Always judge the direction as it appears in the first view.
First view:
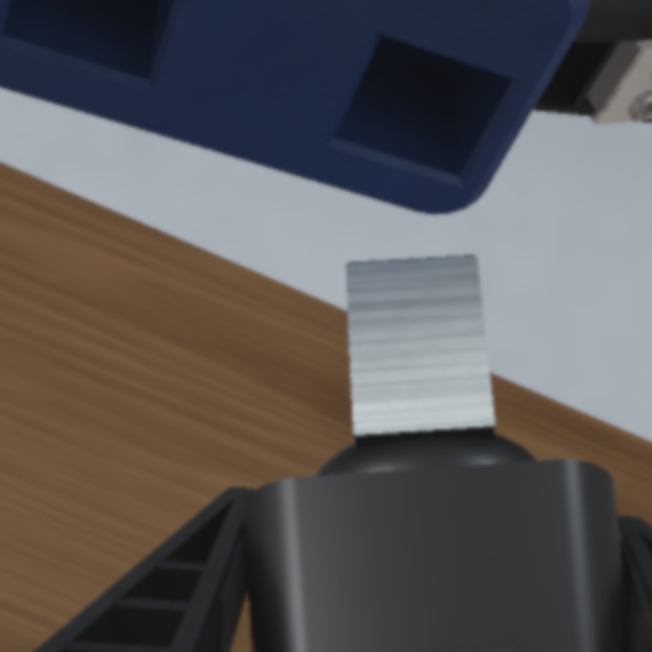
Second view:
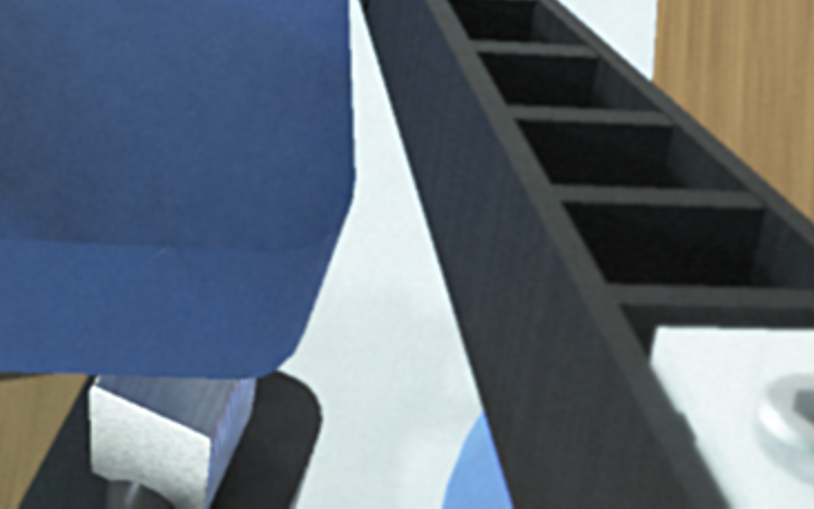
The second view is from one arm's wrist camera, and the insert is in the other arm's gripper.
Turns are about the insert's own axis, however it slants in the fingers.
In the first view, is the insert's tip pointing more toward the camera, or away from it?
Away
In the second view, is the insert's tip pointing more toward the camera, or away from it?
Toward
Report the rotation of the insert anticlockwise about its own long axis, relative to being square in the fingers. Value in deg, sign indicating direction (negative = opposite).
5
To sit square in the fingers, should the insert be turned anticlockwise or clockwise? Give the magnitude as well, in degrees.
5° clockwise
